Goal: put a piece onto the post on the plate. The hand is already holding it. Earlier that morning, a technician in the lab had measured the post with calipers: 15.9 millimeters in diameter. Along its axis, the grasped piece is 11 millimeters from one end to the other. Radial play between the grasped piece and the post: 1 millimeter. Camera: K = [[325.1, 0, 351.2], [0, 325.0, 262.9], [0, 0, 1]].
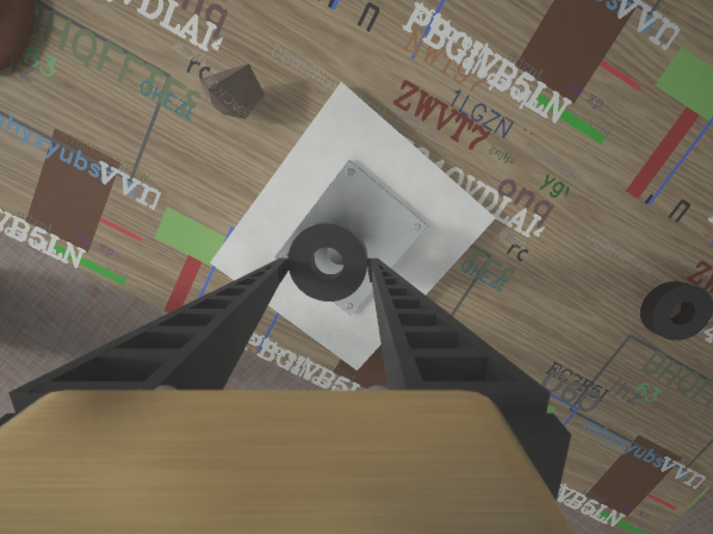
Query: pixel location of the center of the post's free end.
(340, 251)
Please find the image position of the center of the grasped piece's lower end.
(330, 259)
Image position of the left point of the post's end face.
(327, 251)
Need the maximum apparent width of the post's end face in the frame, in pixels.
27
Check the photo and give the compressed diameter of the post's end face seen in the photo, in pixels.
26
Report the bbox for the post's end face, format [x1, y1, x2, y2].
[327, 238, 354, 264]
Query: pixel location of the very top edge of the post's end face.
(340, 238)
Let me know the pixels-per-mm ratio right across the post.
1.7
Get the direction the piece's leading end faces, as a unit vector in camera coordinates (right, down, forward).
[0.10, -0.24, 0.97]
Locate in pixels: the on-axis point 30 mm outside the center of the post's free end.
(338, 263)
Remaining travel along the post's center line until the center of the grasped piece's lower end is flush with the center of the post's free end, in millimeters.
Hard to tell from nearly end-on: roughly 4 to 24 mm. A look from the side would help.
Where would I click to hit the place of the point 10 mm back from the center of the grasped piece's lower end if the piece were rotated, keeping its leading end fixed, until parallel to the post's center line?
(328, 263)
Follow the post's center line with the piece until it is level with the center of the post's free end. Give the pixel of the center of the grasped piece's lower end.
(331, 256)
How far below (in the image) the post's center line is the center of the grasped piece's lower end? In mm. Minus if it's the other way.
2.5
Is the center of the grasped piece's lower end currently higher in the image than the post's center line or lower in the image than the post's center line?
Lower
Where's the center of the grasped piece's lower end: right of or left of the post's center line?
Left
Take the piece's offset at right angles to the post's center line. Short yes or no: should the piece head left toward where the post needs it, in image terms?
No
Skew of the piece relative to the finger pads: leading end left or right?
Right
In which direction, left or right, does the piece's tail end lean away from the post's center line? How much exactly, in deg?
5° left
